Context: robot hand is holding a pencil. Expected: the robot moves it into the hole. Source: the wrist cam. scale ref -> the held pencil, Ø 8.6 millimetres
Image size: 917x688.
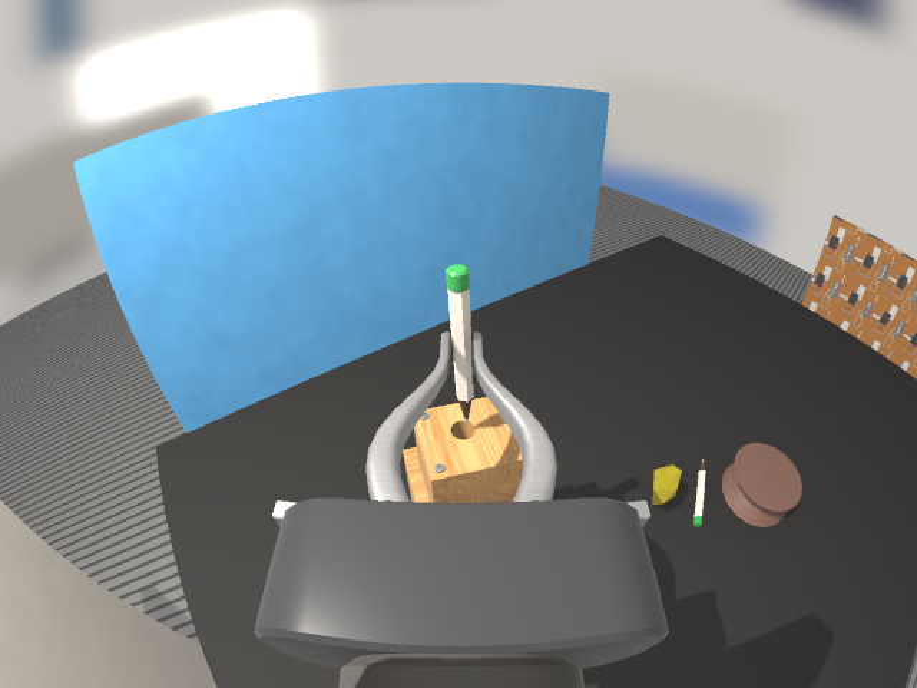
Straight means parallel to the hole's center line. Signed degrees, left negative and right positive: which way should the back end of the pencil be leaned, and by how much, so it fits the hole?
+3°
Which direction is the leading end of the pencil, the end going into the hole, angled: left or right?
right
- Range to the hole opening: 21.1 cm
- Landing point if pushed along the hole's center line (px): (466, 429)
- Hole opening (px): (463, 429)
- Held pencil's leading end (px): (466, 422)
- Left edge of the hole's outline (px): (450, 429)
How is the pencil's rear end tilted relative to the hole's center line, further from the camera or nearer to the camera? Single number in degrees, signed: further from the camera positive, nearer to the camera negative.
-1
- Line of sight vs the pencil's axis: 41 deg
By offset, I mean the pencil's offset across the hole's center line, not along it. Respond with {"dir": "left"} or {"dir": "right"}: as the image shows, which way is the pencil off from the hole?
{"dir": "right"}
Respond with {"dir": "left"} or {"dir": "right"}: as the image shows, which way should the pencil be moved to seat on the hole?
{"dir": "left"}
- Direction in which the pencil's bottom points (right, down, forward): [0.05, 0.79, 0.61]
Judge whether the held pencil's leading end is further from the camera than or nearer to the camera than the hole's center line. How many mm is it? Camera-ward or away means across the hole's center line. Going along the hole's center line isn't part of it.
Further, 0.1 mm
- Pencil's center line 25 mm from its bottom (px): (464, 387)
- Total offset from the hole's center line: 1.8 mm
